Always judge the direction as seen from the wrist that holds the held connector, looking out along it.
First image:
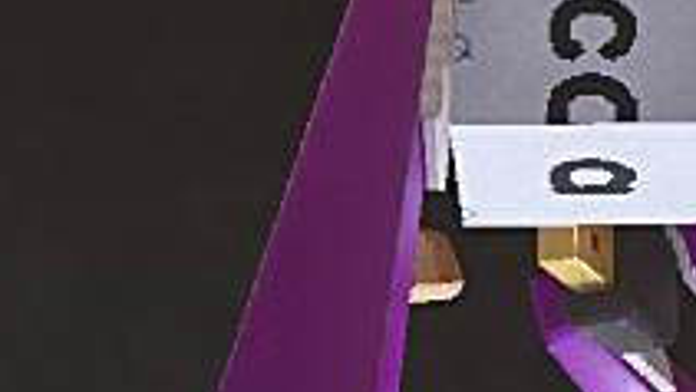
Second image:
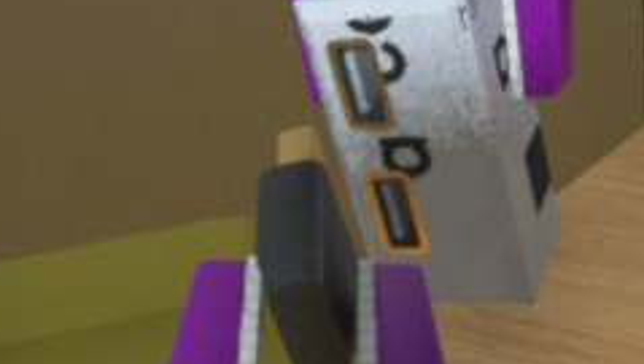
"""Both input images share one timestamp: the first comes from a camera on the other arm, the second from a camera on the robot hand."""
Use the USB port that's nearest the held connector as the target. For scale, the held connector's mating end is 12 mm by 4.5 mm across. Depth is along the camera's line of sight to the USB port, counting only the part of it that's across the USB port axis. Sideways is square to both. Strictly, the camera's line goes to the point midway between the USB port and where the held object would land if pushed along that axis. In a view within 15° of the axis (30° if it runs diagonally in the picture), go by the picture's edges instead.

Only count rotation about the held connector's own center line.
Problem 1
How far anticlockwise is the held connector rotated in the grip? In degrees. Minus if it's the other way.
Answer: +17
